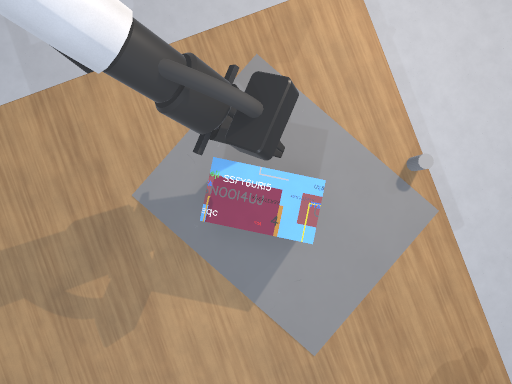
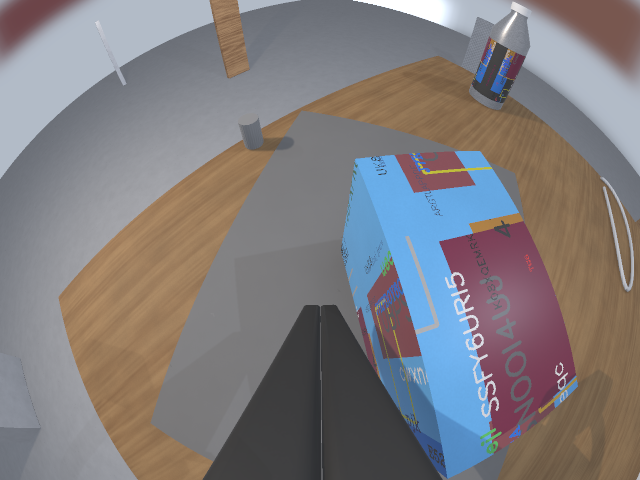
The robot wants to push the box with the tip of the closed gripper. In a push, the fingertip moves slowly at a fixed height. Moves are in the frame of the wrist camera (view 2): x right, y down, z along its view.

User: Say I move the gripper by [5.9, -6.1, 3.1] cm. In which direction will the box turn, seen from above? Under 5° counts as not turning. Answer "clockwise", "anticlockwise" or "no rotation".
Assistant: clockwise
